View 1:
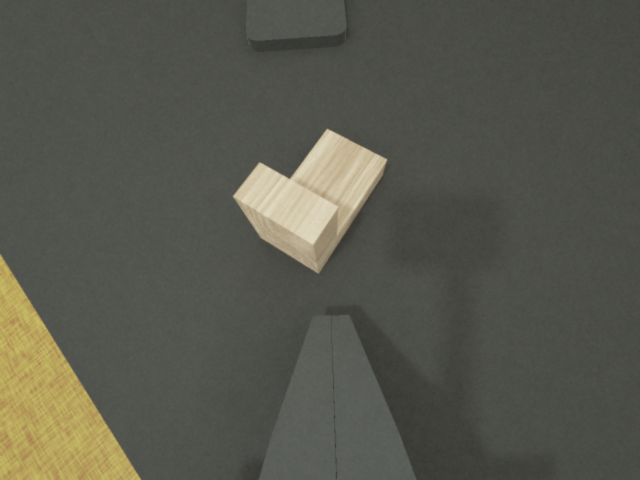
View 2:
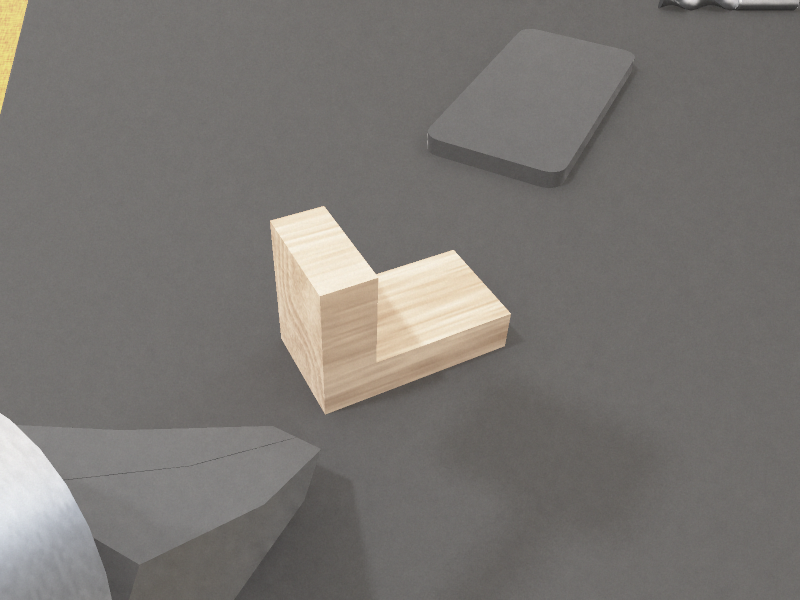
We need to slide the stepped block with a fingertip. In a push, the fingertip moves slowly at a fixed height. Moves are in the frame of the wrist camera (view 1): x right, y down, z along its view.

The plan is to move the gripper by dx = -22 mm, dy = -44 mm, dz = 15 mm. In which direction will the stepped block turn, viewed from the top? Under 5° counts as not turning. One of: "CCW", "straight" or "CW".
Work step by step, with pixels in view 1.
The push goes from (331, 324) to (289, 233).
In view 1, it goes mostly up.
The center of mass is at (312, 205). Projected to the push's height, it's at (313, 210).
The push's line passes left of the center of mass.
Pushing up, left of the center of mass, turns it clockwise.
Answer: CW
